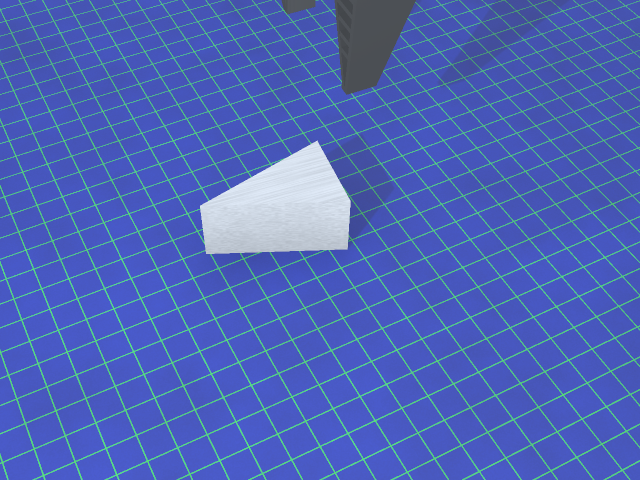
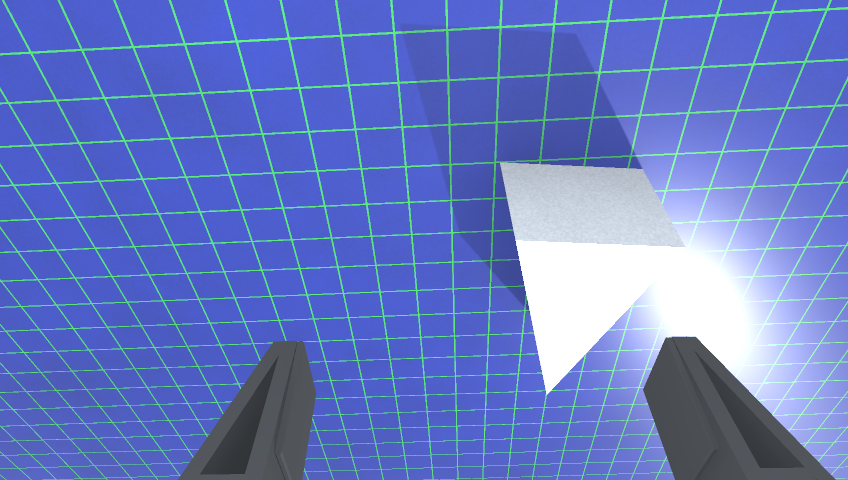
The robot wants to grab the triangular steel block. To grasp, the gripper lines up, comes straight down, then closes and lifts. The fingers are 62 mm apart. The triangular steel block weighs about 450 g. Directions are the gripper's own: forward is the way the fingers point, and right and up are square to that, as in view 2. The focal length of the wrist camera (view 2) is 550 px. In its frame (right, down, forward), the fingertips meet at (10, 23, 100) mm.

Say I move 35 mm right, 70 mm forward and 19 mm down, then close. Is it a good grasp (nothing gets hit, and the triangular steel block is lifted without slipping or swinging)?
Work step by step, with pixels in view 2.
Open fingertips: (472, 210) and (679, 207)
Their height above the table: 14 mm
Way in: clear.
The fingers overlap it by 23 mm from their tips.
Width at the pads: 44 mm
Once gripped, the pads press on it head-on.
Weight: about 450 g
Center of mass: (566, 260), 20 mm horizontally from the middle of where it's gripped
The pads can hold that.
Answer: Yes.

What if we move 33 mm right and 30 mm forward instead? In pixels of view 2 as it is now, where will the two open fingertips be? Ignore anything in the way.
(480, 253) and (758, 250)

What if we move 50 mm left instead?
(36, 371) and (378, 367)

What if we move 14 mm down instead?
(320, 410) and (634, 406)

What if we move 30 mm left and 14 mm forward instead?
(173, 310) and (481, 306)

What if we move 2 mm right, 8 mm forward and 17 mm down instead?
(337, 386) and (629, 383)

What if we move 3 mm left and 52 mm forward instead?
(329, 196) and (575, 193)

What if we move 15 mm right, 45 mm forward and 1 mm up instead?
(401, 209) and (657, 206)
